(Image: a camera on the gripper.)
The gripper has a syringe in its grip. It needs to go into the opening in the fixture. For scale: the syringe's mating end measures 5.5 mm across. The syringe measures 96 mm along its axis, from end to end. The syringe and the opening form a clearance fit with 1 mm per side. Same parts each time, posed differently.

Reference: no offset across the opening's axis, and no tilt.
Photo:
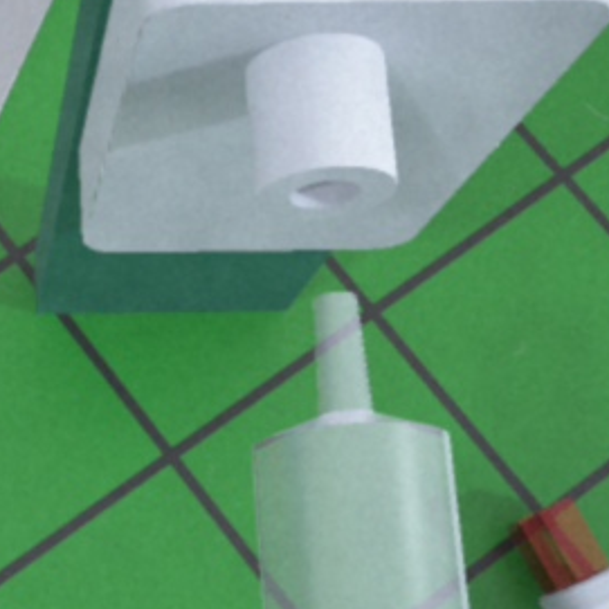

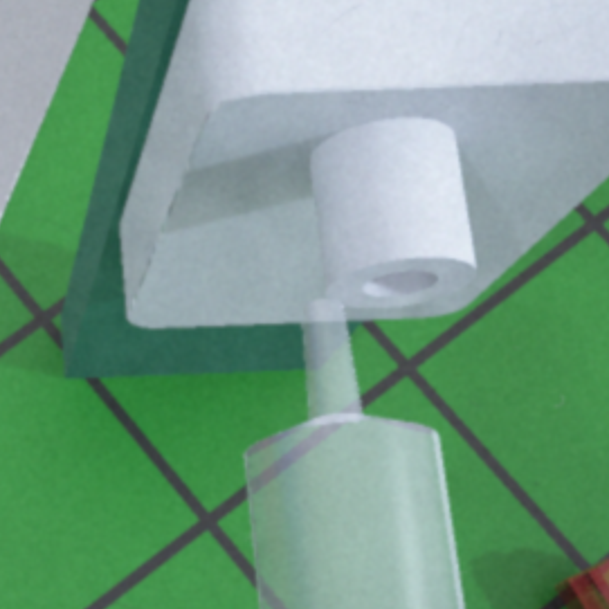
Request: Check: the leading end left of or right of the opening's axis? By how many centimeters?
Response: Left, 0.82 cm
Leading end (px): (322, 306)

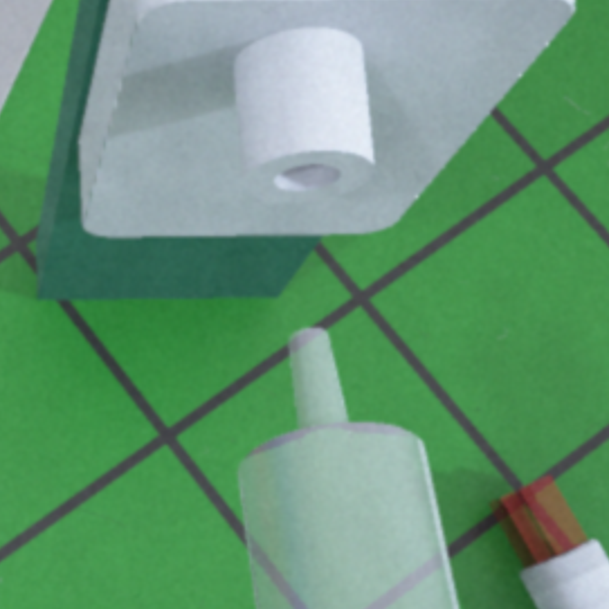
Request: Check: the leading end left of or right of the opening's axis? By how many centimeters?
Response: Left, 0.15 cm
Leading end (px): (308, 337)

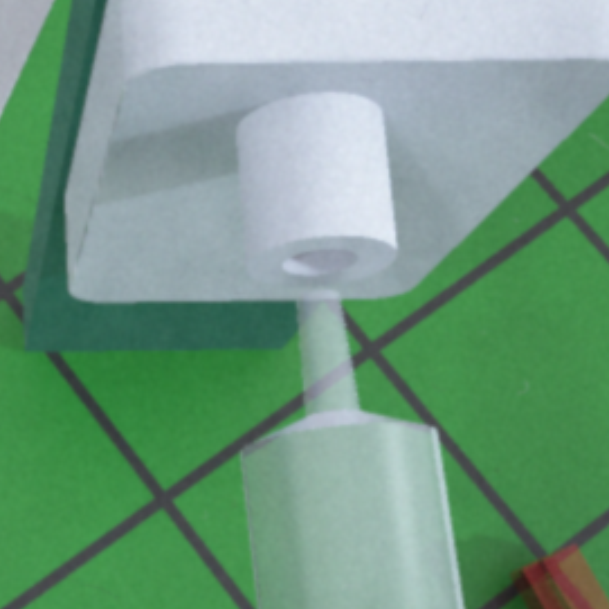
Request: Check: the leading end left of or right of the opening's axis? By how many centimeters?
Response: Left, 0.06 cm
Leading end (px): (317, 296)

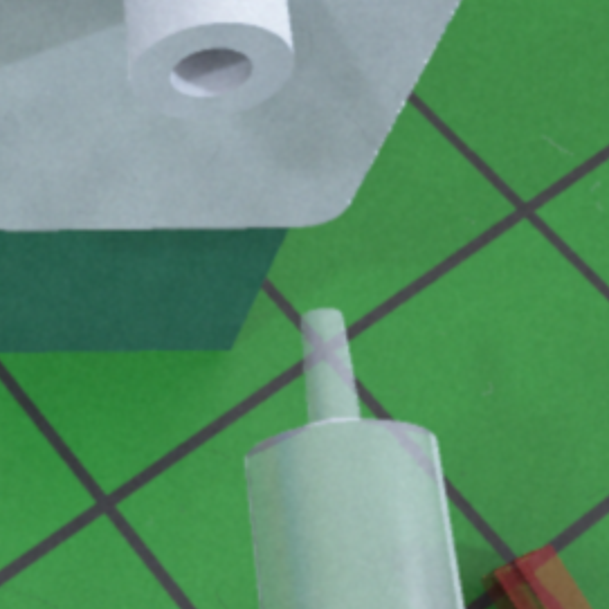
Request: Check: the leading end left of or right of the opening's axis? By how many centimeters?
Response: Right, 0.79 cm
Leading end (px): (321, 317)
